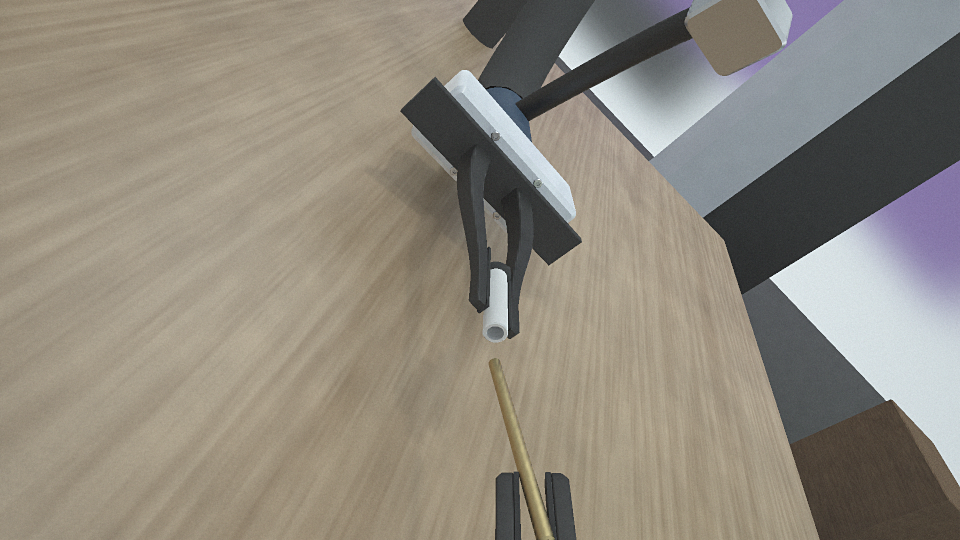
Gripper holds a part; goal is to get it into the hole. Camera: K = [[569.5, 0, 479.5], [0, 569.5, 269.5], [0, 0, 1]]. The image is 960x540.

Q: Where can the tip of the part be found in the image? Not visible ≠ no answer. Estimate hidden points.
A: (494, 362)
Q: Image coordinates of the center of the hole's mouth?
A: (495, 333)
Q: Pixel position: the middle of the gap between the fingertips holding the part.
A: (531, 477)
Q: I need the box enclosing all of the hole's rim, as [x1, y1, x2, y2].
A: [486, 326, 504, 340]
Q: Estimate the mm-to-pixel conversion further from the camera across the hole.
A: 2.4
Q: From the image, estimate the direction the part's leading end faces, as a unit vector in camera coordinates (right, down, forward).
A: [-0.15, -0.44, 0.88]
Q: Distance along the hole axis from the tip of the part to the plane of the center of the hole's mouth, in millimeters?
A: 5 mm
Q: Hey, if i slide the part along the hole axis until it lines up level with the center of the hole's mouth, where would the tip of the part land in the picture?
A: (494, 352)
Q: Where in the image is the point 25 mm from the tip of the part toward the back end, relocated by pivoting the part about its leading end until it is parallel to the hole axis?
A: (493, 419)
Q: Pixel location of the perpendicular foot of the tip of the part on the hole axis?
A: (495, 342)
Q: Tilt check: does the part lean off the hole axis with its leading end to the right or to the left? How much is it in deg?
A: 10.2° left
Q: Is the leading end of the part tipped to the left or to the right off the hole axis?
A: left
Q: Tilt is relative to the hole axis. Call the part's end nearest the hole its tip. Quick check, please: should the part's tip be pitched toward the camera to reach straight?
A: Yes
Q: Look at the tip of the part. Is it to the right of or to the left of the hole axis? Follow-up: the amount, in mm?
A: 0 mm
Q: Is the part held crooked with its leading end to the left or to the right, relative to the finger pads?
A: left
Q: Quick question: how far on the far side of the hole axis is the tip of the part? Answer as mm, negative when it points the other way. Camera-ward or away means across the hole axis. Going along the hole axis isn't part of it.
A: 8
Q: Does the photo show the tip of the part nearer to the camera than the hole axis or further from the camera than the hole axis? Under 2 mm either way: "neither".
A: further
